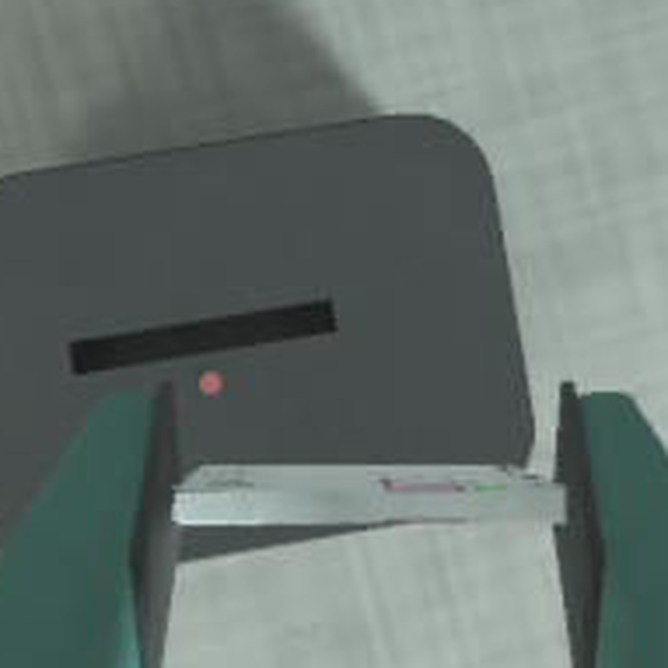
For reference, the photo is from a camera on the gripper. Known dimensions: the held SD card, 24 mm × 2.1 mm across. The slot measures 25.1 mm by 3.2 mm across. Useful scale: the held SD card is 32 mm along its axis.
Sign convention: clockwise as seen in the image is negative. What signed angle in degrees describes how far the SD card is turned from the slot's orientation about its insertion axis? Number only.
-9
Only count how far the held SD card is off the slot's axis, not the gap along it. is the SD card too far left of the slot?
no
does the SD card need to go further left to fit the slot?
yes
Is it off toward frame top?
No
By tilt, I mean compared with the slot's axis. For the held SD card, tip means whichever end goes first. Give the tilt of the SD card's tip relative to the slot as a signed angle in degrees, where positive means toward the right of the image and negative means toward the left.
+2°
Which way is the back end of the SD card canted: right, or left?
It's canted left.
